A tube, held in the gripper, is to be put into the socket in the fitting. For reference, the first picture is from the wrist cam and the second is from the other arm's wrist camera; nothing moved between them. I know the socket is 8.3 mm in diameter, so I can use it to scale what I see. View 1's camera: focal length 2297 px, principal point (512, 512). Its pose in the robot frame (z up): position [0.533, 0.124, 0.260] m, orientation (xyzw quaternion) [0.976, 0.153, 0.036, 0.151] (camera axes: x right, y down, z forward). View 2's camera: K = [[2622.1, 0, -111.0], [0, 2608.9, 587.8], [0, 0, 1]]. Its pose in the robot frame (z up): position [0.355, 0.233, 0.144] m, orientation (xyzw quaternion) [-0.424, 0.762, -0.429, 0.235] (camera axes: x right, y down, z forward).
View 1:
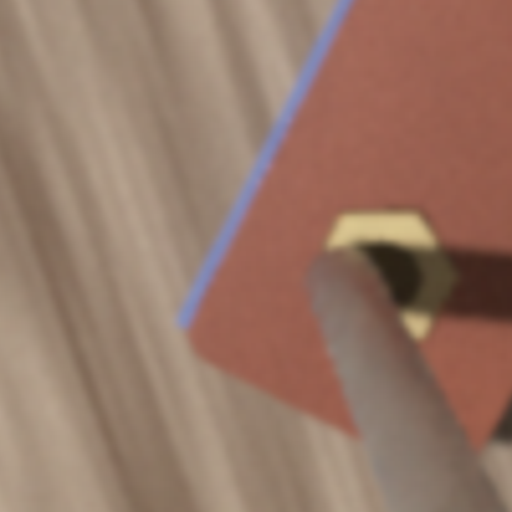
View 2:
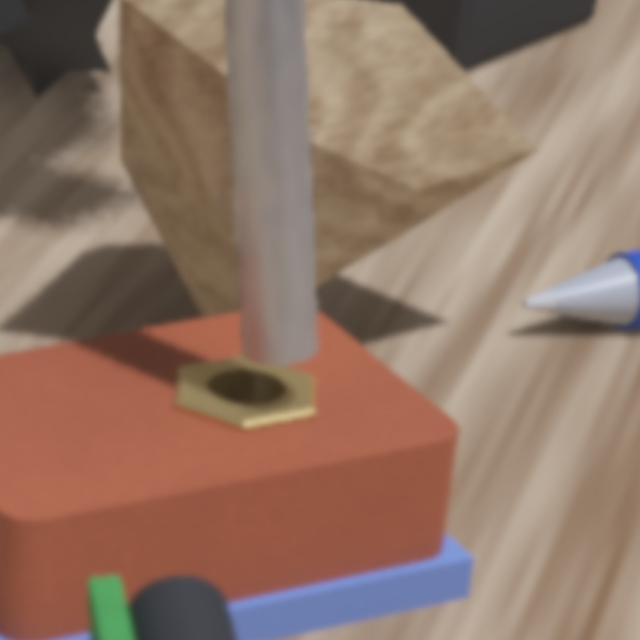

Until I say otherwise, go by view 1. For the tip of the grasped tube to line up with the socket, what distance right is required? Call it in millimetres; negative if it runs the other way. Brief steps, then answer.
Tip at (342, 282), socket at (382, 277)
Gap along the axis ≈ 5.7 mm
Pushed straight in, it lands at (344, 270)
Its miss has a component of 37.8 px left
Scale that way ≈ 9.45 px/mm
Offset = 37.8 / 9.45 = 4.0 mm
Final answer: 4.0

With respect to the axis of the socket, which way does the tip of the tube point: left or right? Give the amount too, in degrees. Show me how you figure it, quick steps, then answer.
Tip at (342, 282)
50 mm back along its center line: (395, 399)
If it were straight, that would be at (313, 409)
The difference has a component of 81.7 px right
At about 12.09 px/mm, that's 81.7 / 12.09 = 6.8 mm
Its tail end leans asin(6.8 / 50) = 8° that way, so its tip points left
Final answer: left, 8°
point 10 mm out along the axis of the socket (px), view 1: (379, 298)
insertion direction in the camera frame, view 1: [-0.02, -0.31, 0.95]
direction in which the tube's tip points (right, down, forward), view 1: [-0.16, -0.29, 0.94]
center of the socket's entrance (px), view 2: (246, 386)
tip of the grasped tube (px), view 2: (279, 350)
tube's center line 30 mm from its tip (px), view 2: (266, 64)
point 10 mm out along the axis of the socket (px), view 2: (254, 299)
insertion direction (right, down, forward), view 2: [0.00, 0.85, 0.52]
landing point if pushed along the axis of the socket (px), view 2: (275, 401)
